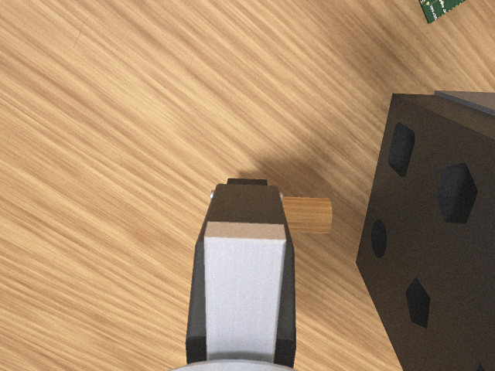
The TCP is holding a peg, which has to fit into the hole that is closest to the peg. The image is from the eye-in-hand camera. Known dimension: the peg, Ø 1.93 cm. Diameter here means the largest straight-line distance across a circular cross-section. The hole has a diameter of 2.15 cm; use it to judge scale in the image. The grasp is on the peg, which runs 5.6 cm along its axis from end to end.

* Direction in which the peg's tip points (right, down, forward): [1.00, 0.04, 0.00]
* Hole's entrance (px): (378, 238)
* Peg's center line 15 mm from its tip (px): (300, 214)
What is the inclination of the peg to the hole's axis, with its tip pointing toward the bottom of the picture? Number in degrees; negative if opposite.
0
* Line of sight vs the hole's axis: 68°
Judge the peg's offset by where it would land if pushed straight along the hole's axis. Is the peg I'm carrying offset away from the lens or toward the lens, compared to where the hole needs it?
It's offset toward the lens.
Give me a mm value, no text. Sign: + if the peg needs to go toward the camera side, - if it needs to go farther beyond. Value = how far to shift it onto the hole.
-2.8
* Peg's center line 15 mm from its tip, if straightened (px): (300, 214)
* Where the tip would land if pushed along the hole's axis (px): (380, 217)
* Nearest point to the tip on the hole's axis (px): (326, 236)
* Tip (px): (327, 215)
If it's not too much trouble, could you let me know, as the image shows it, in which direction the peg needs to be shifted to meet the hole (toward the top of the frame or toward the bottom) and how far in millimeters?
Toward the bottom of the frame, 11.3 mm
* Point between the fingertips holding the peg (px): (246, 208)
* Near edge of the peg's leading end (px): (332, 215)
